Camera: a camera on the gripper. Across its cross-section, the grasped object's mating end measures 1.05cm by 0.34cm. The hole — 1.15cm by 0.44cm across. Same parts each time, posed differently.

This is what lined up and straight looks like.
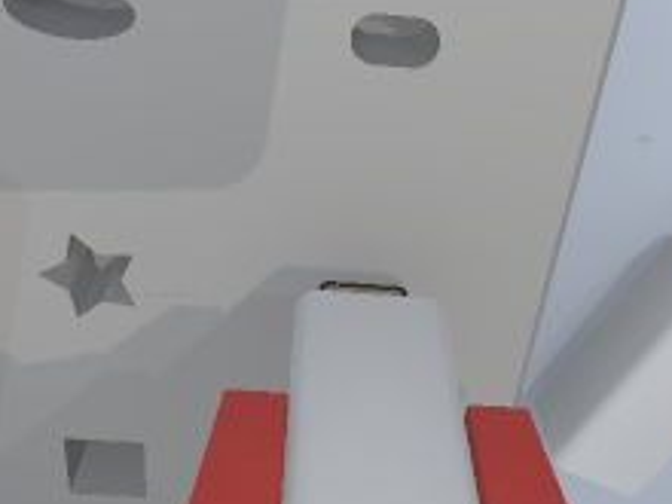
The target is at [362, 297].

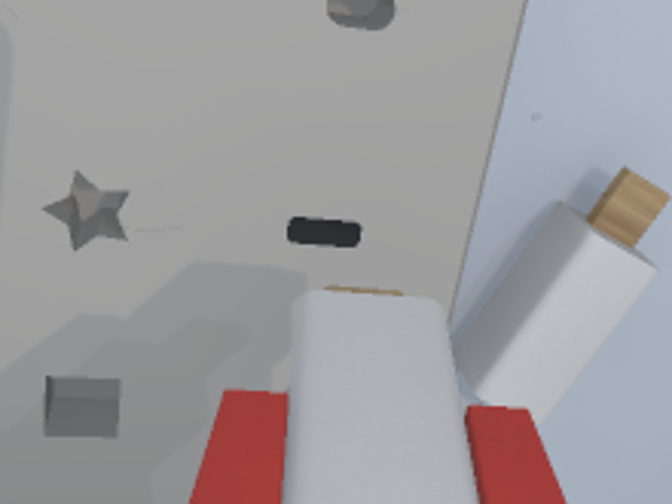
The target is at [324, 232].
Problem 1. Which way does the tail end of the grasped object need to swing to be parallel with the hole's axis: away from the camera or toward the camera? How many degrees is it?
toward, 3°
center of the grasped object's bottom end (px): [362, 298]

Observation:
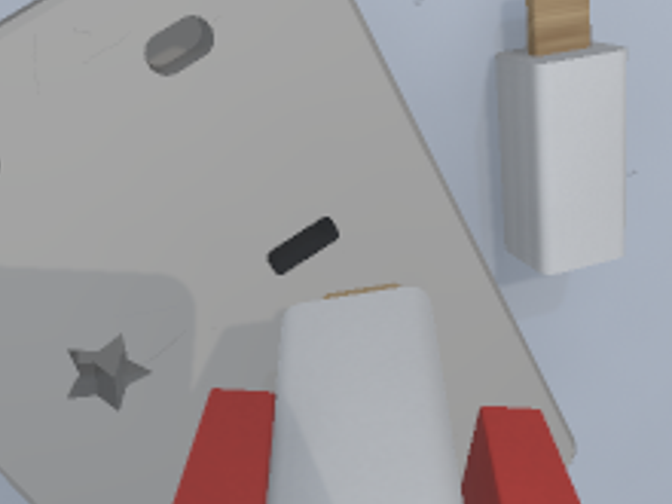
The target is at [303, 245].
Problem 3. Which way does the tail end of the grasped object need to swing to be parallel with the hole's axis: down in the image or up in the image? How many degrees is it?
up, 12°
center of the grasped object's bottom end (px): [362, 298]

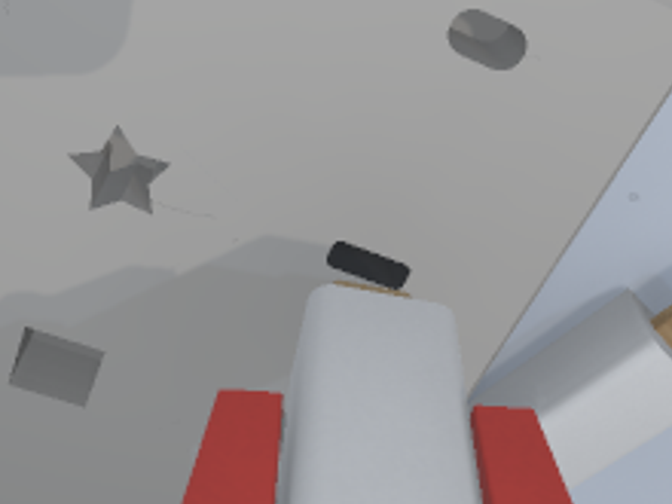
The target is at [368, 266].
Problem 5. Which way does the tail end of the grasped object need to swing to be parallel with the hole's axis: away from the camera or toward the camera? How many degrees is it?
toward, 1°
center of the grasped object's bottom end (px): [369, 296]

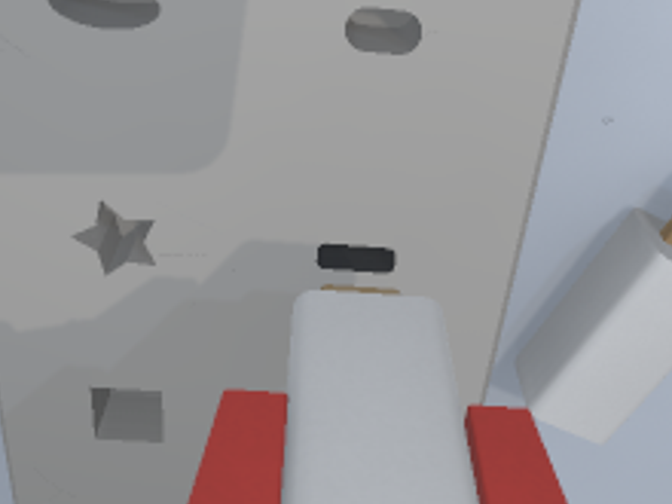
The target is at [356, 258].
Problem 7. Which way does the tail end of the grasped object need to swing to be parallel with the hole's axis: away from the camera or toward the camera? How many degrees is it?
0°
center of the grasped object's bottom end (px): [359, 297]

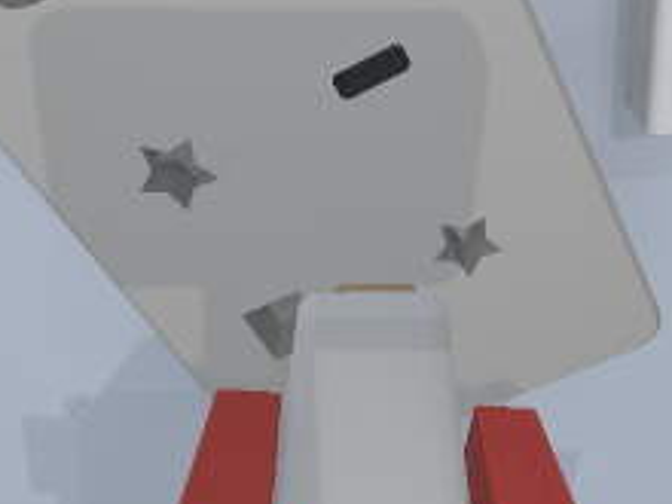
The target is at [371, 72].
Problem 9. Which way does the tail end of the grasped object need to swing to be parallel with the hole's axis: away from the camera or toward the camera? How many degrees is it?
toward, 1°
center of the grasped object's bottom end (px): [375, 294]

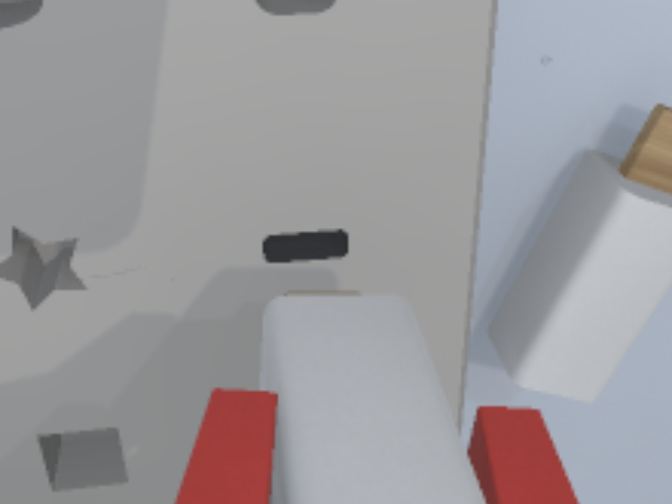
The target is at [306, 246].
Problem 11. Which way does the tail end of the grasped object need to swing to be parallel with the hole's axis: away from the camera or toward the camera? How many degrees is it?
0°
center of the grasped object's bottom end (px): [322, 302]

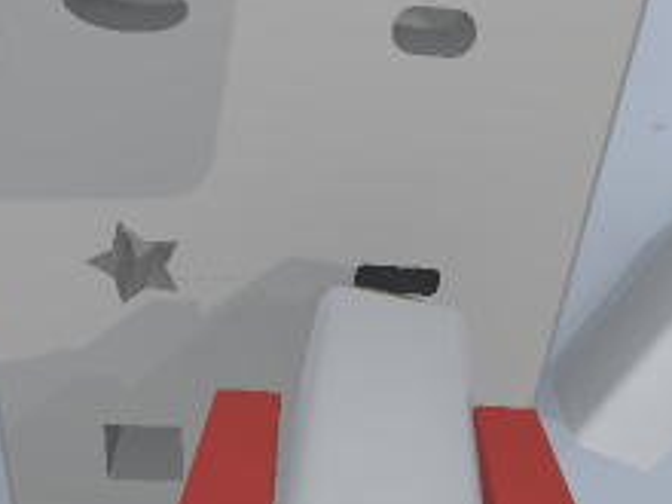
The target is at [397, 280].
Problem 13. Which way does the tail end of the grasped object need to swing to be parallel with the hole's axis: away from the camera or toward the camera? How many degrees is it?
away, 1°
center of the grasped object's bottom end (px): [384, 301]
